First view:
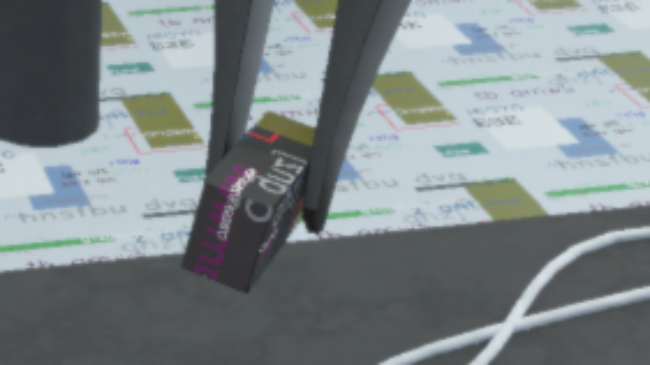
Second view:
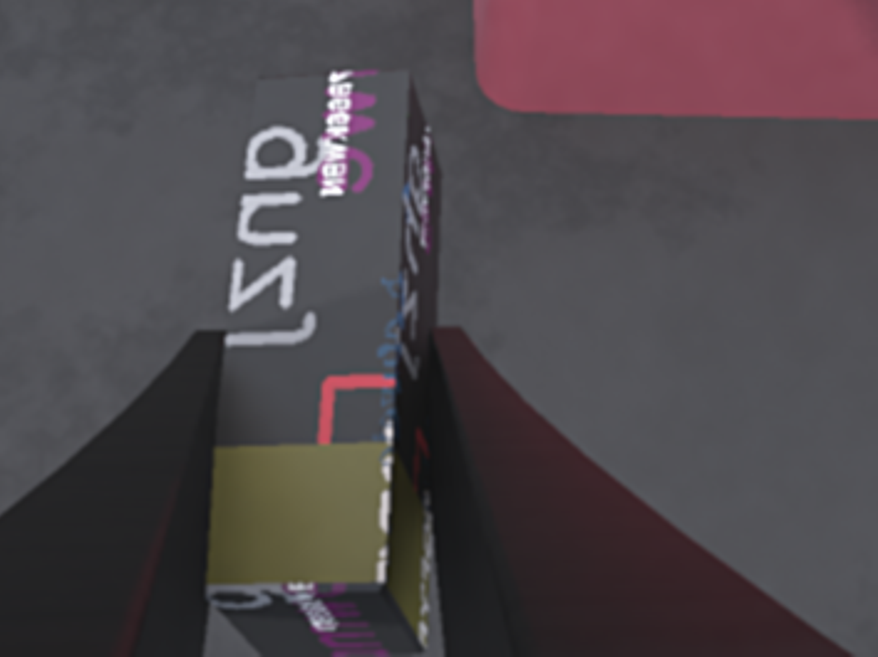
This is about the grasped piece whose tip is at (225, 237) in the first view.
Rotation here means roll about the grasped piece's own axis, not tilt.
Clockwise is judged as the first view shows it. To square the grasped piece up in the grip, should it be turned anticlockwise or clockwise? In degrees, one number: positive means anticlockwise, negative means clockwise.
12.0

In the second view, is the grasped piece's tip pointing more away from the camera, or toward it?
Away

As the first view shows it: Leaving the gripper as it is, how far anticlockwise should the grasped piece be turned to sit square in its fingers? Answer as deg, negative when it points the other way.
12.0

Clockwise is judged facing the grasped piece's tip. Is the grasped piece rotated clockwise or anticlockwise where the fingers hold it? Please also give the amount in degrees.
12.0 degrees clockwise
